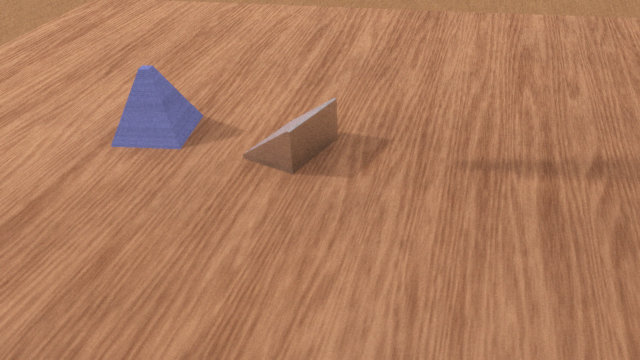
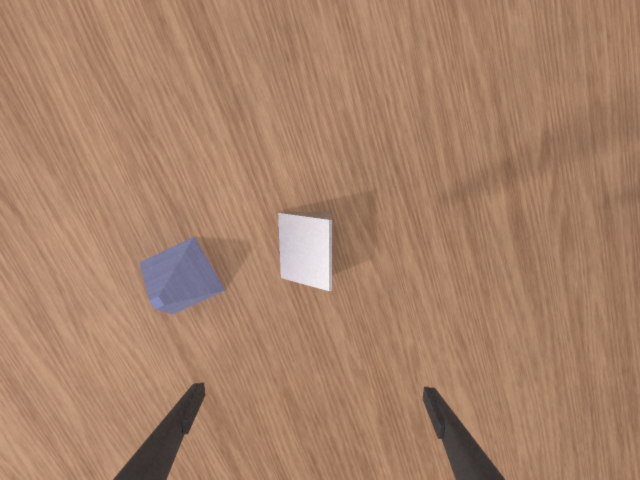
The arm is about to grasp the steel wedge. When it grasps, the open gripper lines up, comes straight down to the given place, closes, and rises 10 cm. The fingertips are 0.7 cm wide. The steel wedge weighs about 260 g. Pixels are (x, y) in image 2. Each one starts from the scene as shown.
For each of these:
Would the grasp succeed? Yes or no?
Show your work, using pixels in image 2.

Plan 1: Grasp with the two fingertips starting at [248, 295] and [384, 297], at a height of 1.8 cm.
Way in: clear.
Between the pads: nothing. They close 0.5 cm to the side of it.
Answer: No

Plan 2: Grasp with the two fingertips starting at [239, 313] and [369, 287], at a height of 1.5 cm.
Way in: clear.
Between the pads: nothing. They close 0.6 cm to the side of it.
Answer: No
